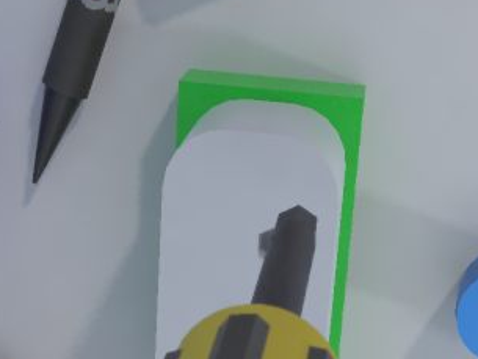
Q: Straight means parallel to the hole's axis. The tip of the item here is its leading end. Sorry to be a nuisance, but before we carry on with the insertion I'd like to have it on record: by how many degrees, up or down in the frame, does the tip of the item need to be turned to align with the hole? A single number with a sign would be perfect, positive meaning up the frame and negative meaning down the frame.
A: -3°

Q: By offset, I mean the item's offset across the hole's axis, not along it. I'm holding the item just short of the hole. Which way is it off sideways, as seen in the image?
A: Right.

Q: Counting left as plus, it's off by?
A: -5.6 mm

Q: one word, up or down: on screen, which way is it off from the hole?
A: up

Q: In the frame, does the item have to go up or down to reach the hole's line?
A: It has to go down in the frame.
